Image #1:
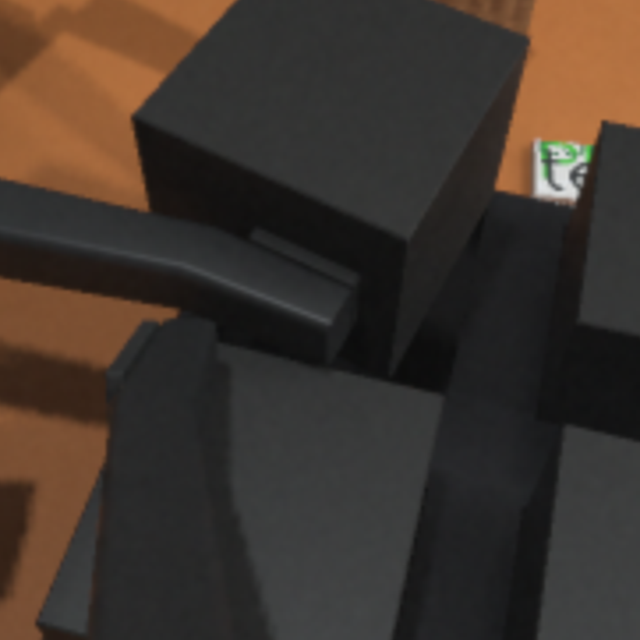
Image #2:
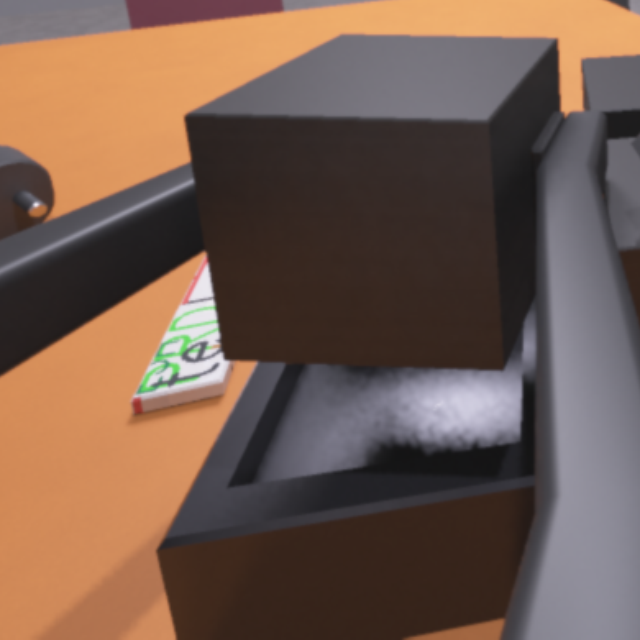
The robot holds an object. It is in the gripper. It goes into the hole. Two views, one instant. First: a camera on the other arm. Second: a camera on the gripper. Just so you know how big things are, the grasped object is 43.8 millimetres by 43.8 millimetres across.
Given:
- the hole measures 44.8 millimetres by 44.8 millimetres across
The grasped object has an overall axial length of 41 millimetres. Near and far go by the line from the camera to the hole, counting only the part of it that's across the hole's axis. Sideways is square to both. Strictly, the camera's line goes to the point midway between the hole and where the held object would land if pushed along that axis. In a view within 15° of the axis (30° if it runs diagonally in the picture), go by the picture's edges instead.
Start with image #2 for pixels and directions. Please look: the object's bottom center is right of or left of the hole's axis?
right
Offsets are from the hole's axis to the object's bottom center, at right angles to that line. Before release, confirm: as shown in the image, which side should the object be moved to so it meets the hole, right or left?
Left
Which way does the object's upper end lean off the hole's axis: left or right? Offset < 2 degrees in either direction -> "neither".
neither
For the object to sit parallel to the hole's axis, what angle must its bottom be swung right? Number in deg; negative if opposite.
+1
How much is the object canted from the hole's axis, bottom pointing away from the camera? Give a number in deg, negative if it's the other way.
0
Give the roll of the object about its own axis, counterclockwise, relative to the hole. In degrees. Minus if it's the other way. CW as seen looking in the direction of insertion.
-14
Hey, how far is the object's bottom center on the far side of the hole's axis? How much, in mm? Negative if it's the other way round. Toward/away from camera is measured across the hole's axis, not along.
-4.6
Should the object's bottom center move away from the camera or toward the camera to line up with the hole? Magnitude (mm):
away, 4.6 mm
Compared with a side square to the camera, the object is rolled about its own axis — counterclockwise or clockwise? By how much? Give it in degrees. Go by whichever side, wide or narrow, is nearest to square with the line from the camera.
clockwise, 25 degrees
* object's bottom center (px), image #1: x=334, y=231
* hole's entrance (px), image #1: x=356, y=271
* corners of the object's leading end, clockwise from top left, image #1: x=289, y=106, x=494, y=194, x=388, y=382, x=161, y=271
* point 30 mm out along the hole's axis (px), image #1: x=362, y=176
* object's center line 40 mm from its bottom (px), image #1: x=340, y=77
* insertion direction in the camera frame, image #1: [-0.05, 0.63, 0.78]
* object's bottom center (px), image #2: x=420, y=283
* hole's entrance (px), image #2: x=403, y=367
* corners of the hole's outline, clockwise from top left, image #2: x=311, y=310, x=525, y=284, x=519, y=441, x=226, y=488
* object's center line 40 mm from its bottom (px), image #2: x=401, y=73
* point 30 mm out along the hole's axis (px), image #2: x=386, y=226
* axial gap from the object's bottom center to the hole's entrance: 19.9 mm
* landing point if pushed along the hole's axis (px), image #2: x=430, y=376
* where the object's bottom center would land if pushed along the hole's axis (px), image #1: x=332, y=290
